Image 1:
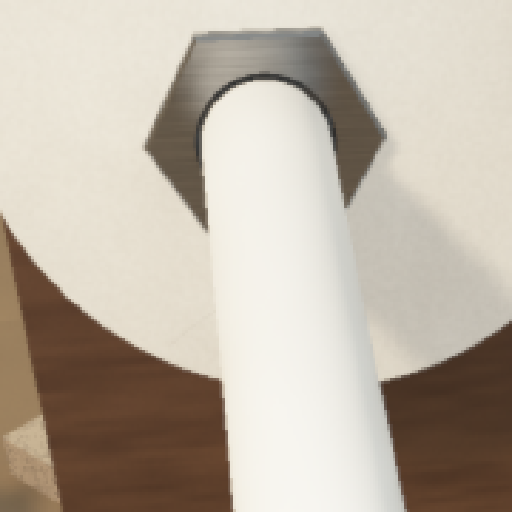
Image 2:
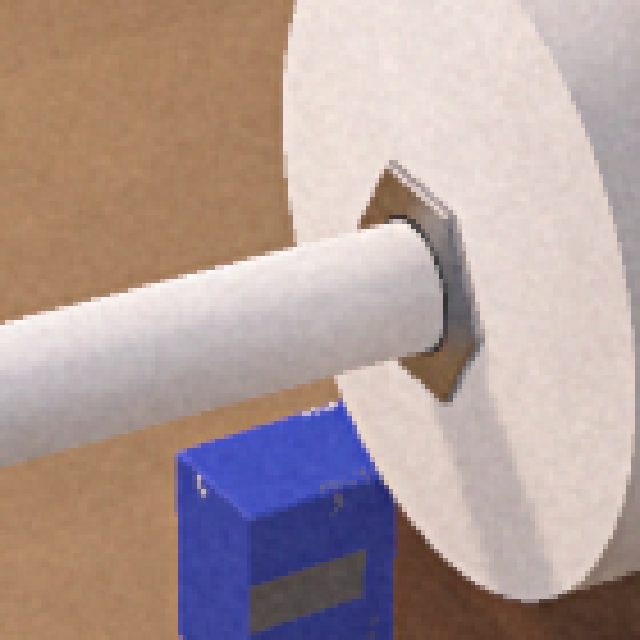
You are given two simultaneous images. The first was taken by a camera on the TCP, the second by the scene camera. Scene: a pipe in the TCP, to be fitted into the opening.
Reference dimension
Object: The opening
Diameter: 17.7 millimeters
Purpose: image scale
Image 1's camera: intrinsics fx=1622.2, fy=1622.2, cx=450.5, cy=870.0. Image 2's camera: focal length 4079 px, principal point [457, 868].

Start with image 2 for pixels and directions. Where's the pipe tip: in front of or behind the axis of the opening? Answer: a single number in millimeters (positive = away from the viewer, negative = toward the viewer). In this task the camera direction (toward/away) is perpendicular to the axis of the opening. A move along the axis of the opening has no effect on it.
0.1
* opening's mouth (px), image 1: [266, 144]
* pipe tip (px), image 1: [266, 146]
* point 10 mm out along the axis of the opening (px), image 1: [272, 184]
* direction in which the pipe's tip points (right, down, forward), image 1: [-0.14, -0.76, 0.64]
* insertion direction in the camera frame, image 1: [-0.14, -0.76, 0.64]
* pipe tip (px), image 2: [411, 285]
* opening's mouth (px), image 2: [412, 284]
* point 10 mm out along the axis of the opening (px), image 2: [341, 303]
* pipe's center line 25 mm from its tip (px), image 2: [231, 334]
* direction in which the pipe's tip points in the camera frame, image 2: [0.87, -0.29, 0.41]
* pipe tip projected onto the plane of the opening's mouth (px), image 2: [412, 285]
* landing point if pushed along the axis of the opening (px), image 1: [266, 145]
